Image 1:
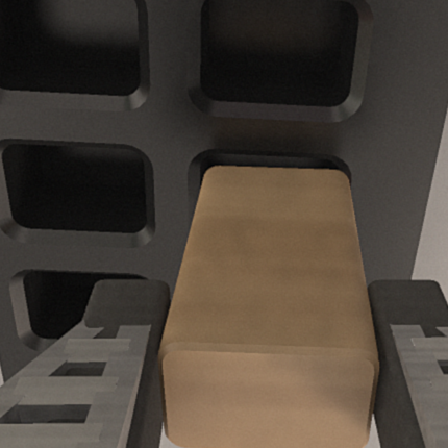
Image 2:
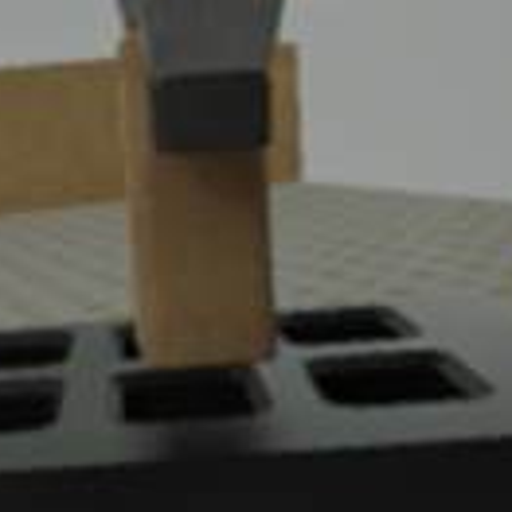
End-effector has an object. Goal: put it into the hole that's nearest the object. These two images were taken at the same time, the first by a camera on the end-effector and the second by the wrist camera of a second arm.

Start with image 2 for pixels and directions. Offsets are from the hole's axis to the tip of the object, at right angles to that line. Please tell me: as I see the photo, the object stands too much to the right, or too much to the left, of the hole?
Too much to the right

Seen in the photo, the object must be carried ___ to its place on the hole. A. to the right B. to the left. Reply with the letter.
B

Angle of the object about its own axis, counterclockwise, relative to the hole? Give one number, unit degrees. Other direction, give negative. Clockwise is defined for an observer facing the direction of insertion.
+2

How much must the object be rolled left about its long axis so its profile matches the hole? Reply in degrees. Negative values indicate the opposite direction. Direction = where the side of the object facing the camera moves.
+2

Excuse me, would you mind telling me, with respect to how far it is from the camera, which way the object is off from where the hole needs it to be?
Too near the camera

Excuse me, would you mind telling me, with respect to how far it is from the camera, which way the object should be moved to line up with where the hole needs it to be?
Farther from the camera

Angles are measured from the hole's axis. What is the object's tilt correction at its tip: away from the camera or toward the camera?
The tip needs 2° away from the camera.

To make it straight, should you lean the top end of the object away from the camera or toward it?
toward
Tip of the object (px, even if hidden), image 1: (275, 209)
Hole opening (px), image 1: (268, 205)
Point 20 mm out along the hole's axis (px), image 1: (268, 271)
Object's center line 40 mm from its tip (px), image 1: (267, 388)
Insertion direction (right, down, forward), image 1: [-0.01, -0.48, 0.88]
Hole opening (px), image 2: (185, 391)
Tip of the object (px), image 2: (203, 350)
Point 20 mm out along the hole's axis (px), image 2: (175, 250)
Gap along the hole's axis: 6.0 mm
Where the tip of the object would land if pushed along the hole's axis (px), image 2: (206, 391)
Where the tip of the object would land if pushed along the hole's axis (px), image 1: (275, 192)
